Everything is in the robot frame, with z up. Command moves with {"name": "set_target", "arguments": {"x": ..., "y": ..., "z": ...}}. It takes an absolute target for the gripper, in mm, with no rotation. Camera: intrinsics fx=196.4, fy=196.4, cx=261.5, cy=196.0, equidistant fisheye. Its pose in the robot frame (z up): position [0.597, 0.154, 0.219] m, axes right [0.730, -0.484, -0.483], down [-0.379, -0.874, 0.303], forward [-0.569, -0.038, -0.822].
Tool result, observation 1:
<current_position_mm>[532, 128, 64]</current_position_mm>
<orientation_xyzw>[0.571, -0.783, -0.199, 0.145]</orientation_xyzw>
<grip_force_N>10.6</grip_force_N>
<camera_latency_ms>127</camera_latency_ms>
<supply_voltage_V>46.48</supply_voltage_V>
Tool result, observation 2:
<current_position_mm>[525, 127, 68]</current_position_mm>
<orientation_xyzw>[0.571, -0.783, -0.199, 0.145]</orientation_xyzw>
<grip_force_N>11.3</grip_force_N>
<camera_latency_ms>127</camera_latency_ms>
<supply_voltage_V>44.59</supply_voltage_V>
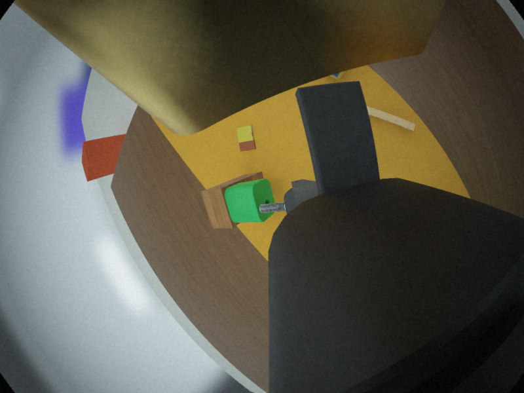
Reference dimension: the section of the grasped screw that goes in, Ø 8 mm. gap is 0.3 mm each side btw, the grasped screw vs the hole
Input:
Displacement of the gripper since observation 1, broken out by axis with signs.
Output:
[-7, -1, 4]
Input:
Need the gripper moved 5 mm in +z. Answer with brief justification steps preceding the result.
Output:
Now at [525, 127, 68]
Move by [0, 0, 5]
x: 525 + 0 = 525
y: 127 + 0 = 127
z: 68 + 5 = 73
Answer: {"name": "set_target", "arguments": {"x": 525, "y": 127, "z": 73}}
